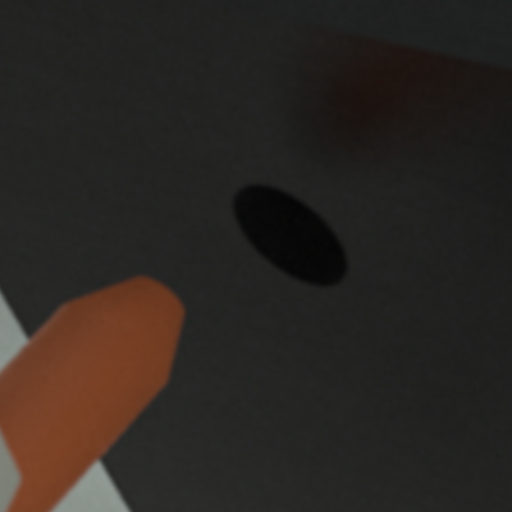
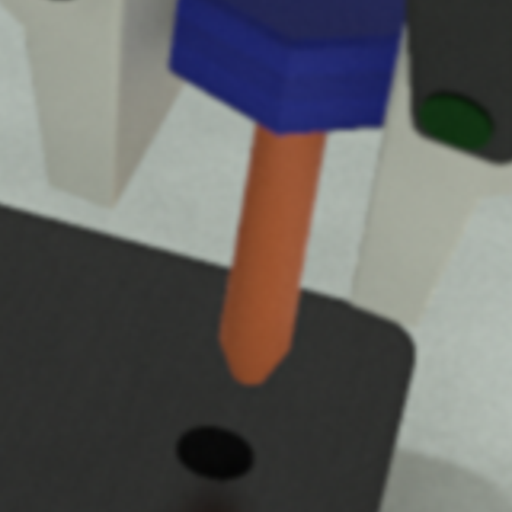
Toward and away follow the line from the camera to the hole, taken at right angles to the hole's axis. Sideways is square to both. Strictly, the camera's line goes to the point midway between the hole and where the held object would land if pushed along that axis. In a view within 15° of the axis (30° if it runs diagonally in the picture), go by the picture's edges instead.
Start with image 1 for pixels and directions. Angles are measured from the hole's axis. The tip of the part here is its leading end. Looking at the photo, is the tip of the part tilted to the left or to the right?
To the left.
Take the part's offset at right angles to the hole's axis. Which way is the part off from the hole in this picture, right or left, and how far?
Left, 2.2 mm
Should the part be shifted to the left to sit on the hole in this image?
No
